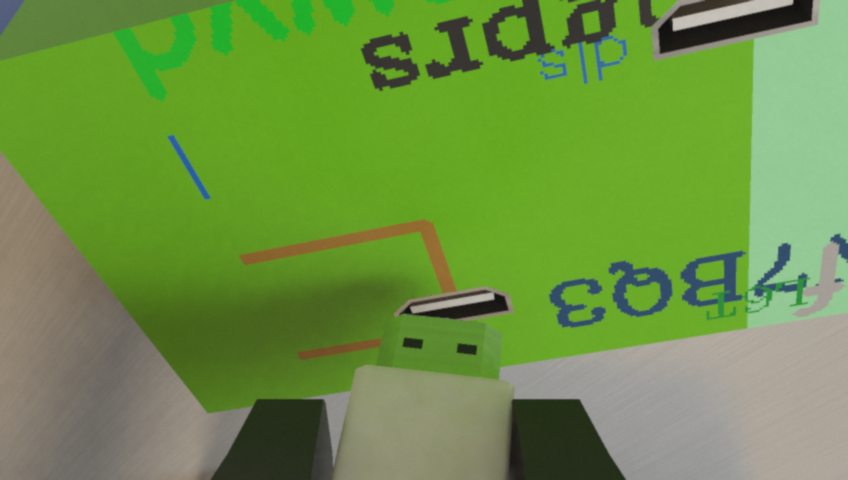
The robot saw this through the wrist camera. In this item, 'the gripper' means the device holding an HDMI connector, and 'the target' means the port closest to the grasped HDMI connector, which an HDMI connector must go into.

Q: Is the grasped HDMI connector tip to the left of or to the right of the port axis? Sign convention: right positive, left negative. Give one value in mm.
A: -1.1
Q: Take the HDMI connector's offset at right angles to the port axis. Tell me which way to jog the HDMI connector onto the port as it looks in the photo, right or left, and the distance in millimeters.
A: Right, 1.1 millimeters
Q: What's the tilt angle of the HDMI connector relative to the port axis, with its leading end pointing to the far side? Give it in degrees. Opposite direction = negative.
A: -1
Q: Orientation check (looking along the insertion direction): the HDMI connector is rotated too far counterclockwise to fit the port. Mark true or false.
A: False
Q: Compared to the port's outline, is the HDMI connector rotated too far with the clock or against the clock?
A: with
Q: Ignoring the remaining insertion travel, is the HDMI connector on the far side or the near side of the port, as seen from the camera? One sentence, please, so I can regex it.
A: It is on the near side.
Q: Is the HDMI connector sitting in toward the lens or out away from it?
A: in
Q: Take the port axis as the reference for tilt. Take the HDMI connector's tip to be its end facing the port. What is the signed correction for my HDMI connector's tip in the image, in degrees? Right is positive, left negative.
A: -8°
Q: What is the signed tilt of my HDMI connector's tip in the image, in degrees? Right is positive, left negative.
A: 8°
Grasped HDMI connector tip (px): [443, 328]
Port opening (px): [452, 307]
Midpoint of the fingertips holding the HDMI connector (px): [418, 428]
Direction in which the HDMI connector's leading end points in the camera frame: [0.14, -0.72, 0.68]
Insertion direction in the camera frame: [0.00, -0.71, 0.71]
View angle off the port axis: 49°
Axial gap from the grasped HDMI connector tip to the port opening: 9.2 mm
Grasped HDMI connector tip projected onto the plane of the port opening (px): [442, 272]
